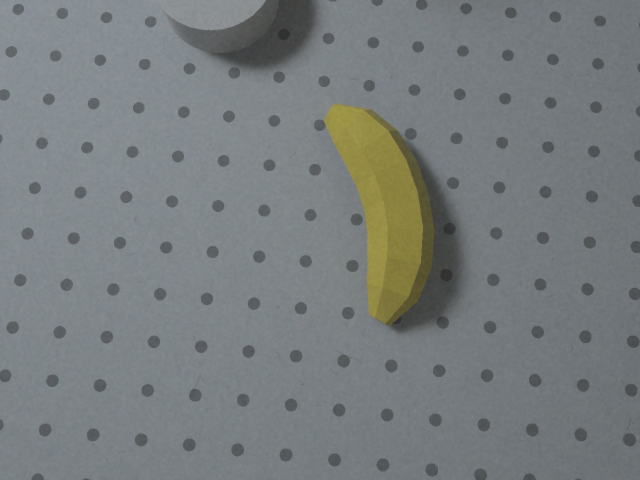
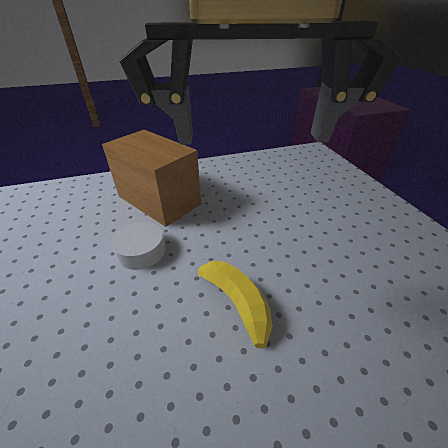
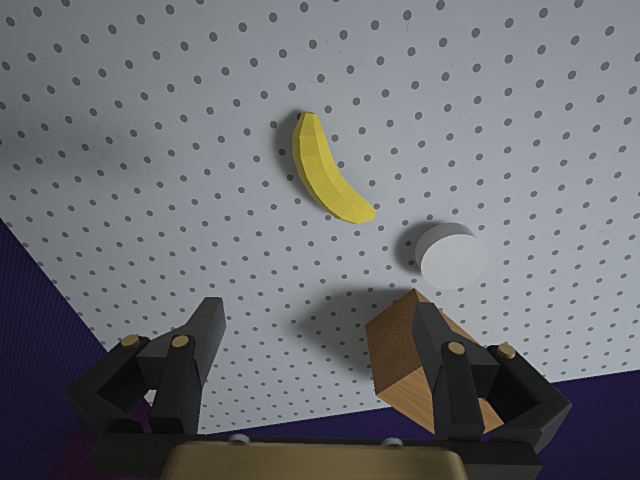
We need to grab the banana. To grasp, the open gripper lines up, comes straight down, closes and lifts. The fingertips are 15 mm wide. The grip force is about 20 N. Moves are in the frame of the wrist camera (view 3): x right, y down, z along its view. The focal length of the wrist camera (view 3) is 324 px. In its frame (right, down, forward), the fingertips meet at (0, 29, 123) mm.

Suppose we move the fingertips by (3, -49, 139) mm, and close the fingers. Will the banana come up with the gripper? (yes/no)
no
